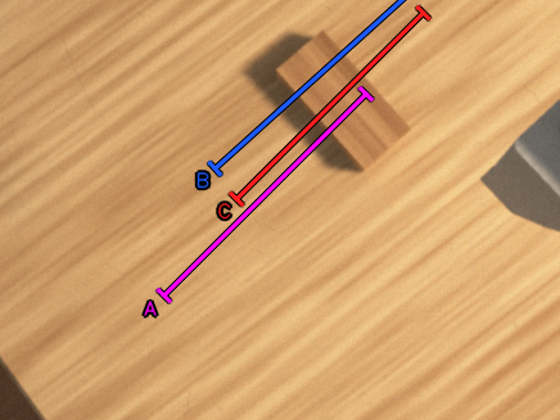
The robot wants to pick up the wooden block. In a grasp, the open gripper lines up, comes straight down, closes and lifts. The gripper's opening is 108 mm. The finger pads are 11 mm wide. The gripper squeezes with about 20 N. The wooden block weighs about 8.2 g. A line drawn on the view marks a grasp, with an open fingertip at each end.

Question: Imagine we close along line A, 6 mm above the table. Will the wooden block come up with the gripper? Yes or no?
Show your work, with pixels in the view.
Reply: Open fingertips: [164, 295] and [366, 93]
Way in: a finger hits the wooden block at [376, 99].
Answer: No
